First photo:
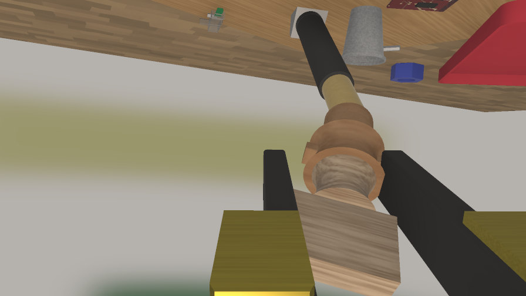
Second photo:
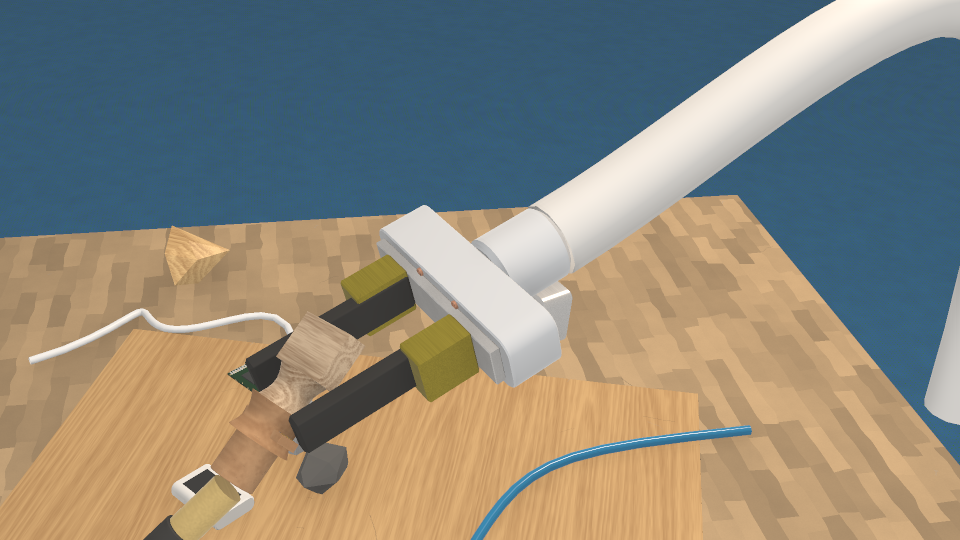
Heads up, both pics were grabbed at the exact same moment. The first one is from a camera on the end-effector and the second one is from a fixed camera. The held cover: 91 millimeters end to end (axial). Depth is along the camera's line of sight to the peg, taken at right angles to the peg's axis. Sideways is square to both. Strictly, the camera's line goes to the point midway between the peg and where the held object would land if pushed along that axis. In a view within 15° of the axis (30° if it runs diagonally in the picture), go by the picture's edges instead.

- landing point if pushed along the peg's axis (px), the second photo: (225, 485)
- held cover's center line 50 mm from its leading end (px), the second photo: (289, 395)
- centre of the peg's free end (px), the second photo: (227, 488)
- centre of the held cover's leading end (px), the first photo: (348, 122)
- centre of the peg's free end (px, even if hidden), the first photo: (349, 117)
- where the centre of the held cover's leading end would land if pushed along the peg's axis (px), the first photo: (346, 118)
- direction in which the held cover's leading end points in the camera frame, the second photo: [-0.54, 0.82, -0.19]
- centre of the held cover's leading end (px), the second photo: (231, 480)
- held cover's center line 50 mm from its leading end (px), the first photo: (342, 190)
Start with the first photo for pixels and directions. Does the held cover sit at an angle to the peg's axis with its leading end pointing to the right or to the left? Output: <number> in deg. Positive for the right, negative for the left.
+15
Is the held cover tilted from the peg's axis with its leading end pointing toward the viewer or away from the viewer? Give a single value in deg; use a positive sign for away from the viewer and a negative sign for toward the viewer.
+9
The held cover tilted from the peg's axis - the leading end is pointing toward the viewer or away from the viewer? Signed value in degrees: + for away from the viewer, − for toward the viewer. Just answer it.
+9
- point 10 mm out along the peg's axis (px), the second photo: (242, 474)
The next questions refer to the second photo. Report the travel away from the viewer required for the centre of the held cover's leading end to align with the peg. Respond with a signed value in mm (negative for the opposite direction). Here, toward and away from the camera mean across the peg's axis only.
-0.9
